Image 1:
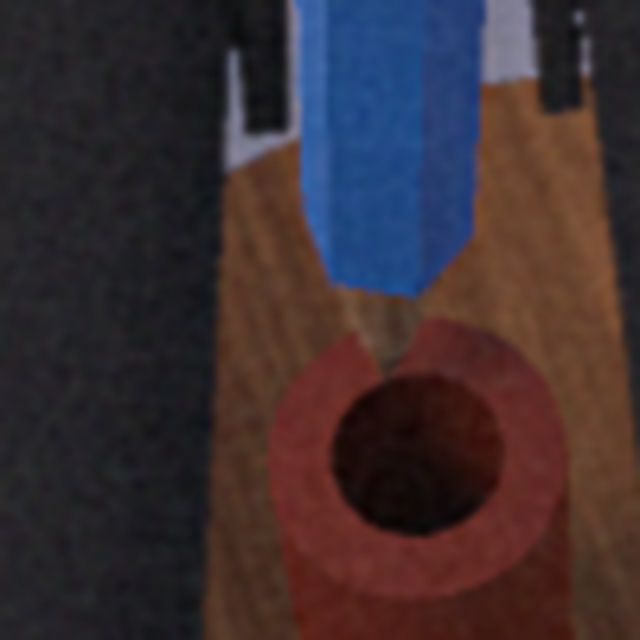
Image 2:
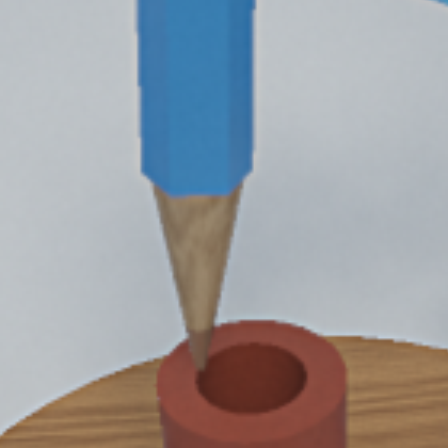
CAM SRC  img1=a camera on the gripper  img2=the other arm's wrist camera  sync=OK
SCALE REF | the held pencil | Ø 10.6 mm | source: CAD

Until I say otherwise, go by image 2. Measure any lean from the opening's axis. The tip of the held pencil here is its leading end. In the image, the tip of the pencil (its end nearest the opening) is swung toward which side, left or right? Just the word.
left
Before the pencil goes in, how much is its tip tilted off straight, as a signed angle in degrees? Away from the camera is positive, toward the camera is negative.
-3°
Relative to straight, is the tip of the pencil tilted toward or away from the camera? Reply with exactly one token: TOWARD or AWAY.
TOWARD
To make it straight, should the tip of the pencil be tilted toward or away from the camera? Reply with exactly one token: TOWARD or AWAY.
AWAY
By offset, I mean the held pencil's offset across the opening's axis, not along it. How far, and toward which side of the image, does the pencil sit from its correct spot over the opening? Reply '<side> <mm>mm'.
left 5mm
